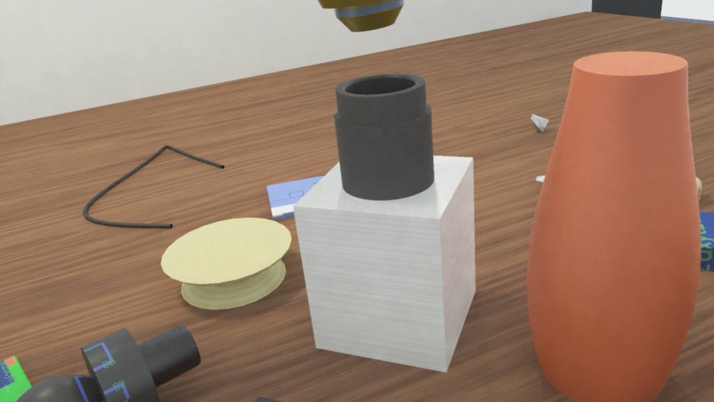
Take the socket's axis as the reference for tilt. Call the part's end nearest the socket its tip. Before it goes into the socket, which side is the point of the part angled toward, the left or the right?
It's angled toward the right.
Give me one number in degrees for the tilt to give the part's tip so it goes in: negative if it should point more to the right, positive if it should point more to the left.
+4.8°
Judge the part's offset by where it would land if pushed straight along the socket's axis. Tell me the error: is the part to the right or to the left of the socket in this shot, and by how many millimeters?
To the left, 1.0 millimeters
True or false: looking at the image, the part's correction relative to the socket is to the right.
True
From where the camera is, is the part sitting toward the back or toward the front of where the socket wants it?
back
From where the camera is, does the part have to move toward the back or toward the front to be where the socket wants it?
front
